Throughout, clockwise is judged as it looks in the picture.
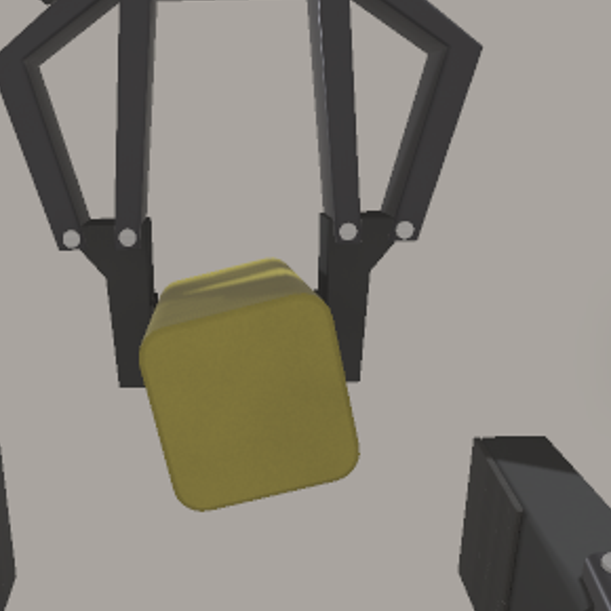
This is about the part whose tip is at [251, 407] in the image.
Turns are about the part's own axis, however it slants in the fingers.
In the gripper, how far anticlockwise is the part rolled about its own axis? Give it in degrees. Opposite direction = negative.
13
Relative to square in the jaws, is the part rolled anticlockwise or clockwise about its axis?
anticlockwise
